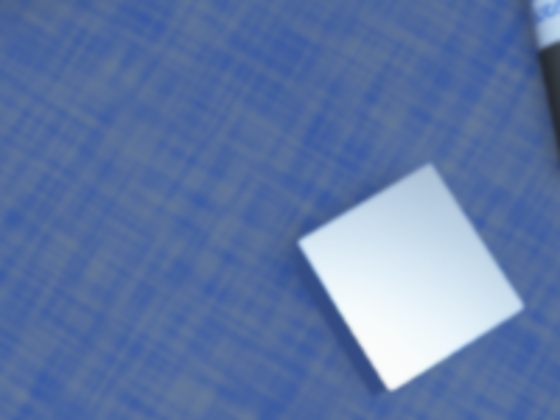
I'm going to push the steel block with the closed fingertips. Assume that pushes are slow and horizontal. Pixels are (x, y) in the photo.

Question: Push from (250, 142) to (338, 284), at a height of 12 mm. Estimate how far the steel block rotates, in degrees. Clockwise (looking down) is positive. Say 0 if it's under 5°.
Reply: -27
